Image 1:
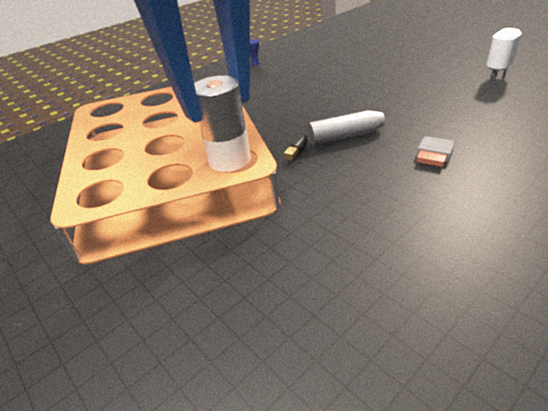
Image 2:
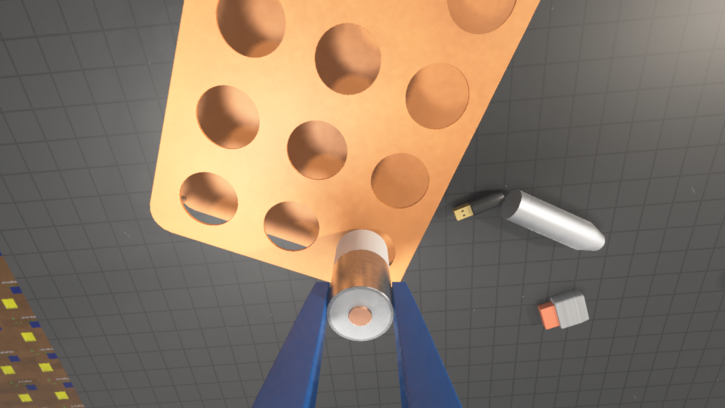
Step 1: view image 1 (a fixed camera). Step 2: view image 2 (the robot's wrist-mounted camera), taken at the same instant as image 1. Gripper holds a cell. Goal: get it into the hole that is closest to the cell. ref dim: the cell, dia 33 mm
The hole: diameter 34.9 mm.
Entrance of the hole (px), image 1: [235, 160]
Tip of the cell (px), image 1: [229, 160]
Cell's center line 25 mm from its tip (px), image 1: [223, 131]
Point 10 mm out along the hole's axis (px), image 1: [233, 149]
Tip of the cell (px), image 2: [361, 252]
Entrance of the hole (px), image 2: [368, 252]
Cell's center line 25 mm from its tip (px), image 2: [361, 273]
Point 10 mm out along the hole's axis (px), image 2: [368, 260]
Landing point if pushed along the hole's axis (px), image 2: [361, 250]
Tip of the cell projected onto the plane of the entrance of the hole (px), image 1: [230, 161]

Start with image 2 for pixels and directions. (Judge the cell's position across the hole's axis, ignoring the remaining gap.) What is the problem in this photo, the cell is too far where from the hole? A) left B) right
A

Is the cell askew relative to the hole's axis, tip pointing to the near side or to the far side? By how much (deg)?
0.1° to the far side

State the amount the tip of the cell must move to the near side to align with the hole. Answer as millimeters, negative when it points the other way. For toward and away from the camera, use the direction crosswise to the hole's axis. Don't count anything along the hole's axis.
-1

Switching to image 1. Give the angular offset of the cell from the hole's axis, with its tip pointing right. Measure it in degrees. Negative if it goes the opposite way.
0.4
